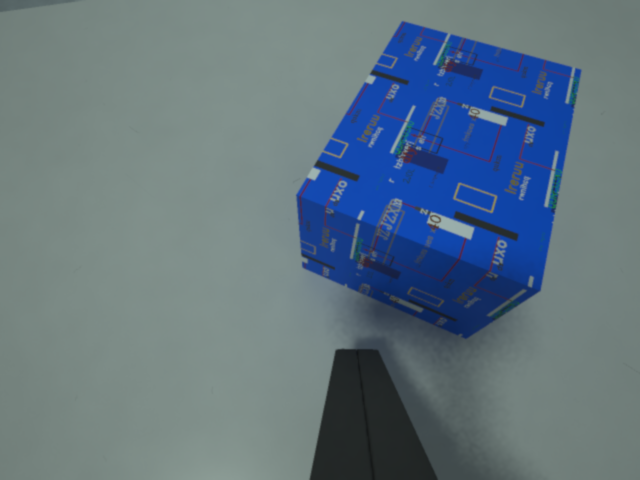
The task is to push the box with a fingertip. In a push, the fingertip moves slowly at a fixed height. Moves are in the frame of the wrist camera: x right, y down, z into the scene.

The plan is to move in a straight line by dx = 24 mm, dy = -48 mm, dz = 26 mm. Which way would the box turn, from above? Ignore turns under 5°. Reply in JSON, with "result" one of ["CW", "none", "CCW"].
{"result": "none"}

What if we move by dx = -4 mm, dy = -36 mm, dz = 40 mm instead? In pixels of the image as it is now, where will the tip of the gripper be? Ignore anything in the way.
(336, 246)

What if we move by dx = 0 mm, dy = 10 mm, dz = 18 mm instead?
(351, 369)
